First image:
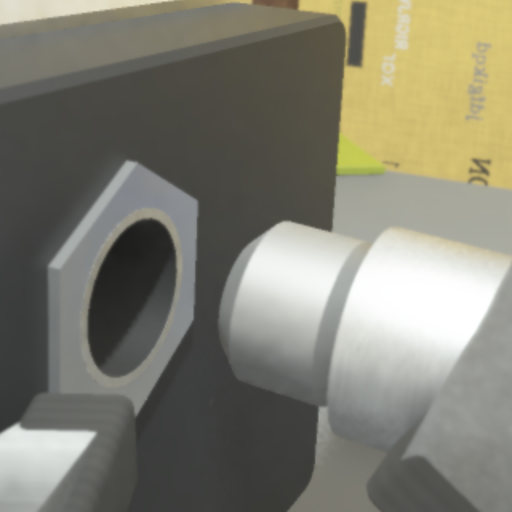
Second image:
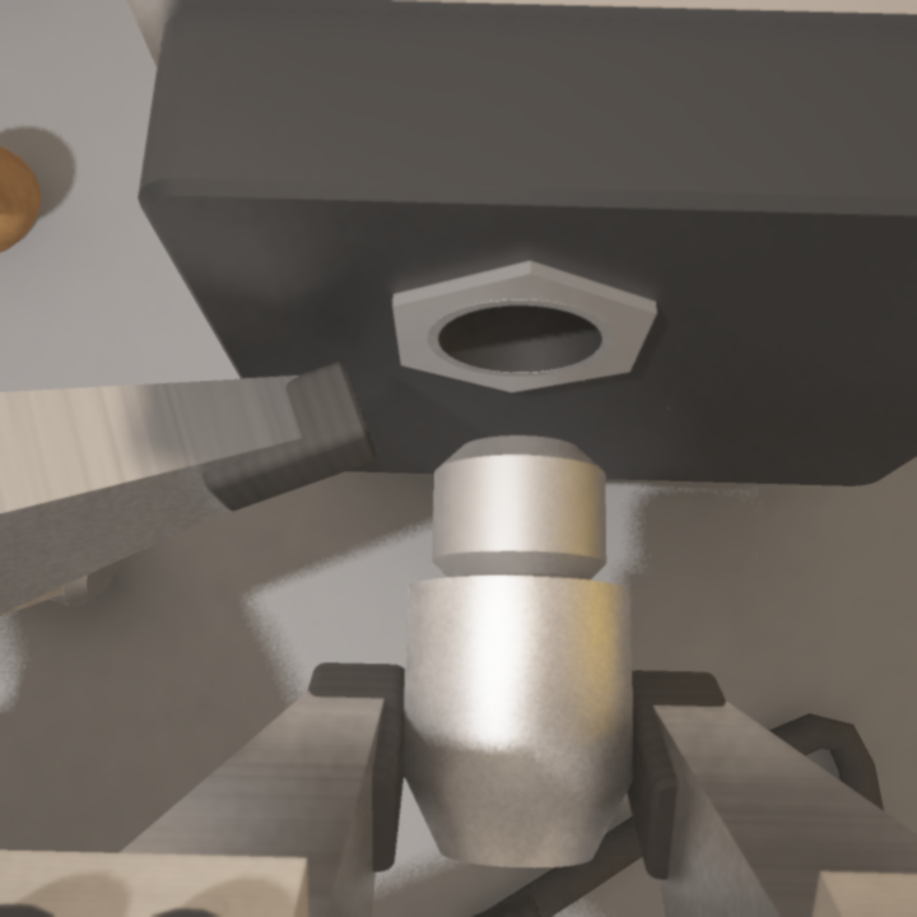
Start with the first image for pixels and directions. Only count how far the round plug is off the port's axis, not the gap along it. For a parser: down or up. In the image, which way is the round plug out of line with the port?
up
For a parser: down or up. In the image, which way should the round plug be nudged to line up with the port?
down
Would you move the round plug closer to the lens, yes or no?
No
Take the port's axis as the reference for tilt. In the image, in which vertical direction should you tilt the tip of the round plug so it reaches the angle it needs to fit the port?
Down
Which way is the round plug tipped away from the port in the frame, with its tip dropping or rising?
rising
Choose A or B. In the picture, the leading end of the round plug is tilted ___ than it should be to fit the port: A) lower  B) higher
B
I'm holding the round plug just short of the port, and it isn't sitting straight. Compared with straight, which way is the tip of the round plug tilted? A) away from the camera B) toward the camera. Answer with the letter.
B
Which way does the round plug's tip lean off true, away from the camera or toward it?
Toward
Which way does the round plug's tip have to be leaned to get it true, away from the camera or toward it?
Away
